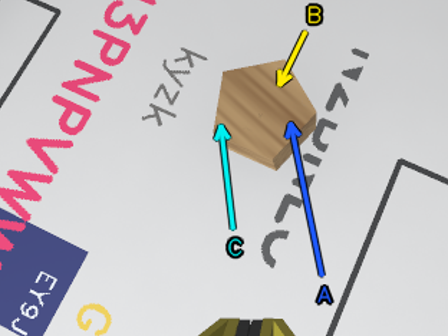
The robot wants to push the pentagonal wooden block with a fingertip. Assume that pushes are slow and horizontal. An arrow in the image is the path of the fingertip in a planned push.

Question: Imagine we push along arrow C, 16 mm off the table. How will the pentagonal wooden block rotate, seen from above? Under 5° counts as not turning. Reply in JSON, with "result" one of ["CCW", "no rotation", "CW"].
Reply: {"result": "CW"}
